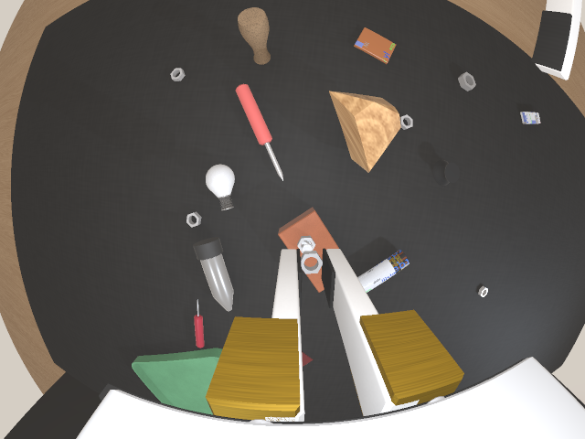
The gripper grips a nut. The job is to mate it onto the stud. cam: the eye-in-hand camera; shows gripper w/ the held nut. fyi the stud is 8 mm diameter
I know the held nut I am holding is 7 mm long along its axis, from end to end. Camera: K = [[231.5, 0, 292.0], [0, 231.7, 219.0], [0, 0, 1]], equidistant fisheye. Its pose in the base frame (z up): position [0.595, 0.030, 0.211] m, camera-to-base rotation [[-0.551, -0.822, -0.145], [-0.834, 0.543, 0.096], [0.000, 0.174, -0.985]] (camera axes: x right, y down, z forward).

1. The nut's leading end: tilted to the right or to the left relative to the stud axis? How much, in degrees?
0°
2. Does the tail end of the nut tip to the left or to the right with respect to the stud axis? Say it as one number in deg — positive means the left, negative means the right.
0
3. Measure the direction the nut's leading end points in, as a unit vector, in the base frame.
[-0.02, 0.02, -1.00]
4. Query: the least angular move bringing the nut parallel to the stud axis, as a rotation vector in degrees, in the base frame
[-1, -1, 0]
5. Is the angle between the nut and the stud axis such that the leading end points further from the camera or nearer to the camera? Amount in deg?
Can't tell exactly from this view: probably between 6° nearer and 22° further. A closer look or another angle would help.
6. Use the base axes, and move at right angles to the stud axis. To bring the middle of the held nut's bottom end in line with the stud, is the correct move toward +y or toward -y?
+y
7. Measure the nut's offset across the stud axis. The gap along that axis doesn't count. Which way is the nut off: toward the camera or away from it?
Toward the camera, 2 mm.
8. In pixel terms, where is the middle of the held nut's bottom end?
[310, 260]
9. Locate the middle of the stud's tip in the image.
[307, 249]
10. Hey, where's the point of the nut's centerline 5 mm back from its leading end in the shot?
[311, 262]
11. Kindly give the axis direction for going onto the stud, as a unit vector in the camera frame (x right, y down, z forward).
[0.00, -0.17, 0.98]
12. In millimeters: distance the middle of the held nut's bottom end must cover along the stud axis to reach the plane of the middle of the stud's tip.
Unclear from this far: probably 23 to 42 mm. A closer look would settle it.
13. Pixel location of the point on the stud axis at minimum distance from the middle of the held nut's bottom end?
[310, 263]
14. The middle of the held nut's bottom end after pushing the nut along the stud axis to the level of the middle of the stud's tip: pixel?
[307, 246]
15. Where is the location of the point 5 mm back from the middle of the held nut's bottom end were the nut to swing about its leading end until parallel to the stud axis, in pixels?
[311, 263]
